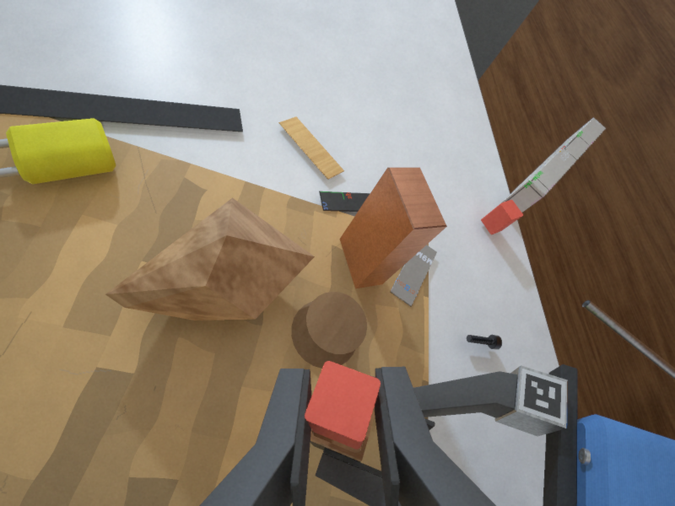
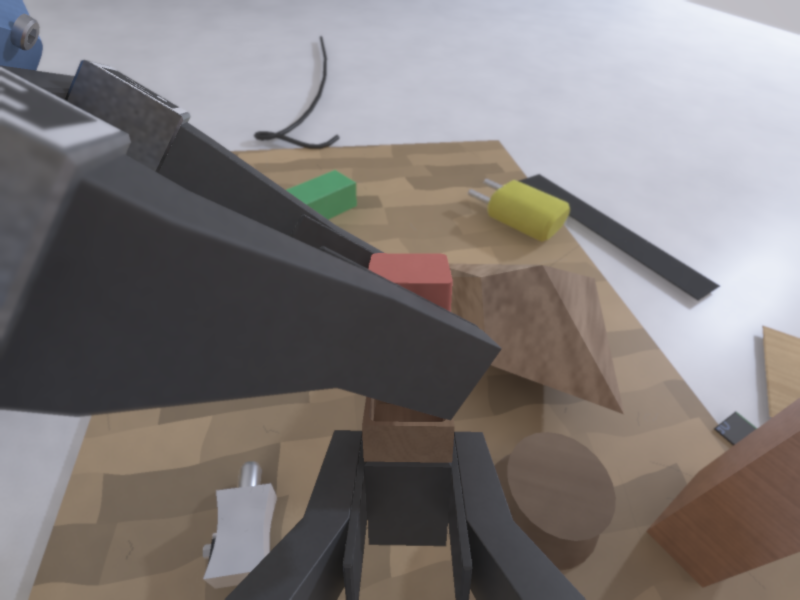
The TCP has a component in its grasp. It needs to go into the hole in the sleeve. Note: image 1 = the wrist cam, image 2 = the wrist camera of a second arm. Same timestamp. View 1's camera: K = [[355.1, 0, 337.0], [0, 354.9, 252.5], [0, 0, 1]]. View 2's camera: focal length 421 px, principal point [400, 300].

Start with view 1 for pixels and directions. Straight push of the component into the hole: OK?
Yes. It's lined up and straight, so guide it straight in.
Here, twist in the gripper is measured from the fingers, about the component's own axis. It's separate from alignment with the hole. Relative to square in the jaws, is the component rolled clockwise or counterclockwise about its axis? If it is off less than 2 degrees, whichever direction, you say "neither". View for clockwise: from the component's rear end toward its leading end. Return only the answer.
Clockwise
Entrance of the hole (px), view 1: [343, 417]
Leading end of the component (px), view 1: [343, 413]
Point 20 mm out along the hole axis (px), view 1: [343, 406]
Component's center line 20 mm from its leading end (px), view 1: [343, 401]
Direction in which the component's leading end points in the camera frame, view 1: [0.01, 0.54, 0.84]
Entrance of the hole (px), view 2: [408, 396]
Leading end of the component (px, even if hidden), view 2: [408, 367]
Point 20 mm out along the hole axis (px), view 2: [408, 319]
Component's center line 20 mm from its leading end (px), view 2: [408, 283]
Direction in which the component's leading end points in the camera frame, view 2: [0.00, 0.90, 0.44]
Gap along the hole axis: 8.0 mm
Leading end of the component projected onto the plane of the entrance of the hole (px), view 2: [408, 396]
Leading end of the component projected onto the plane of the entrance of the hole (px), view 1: [343, 417]
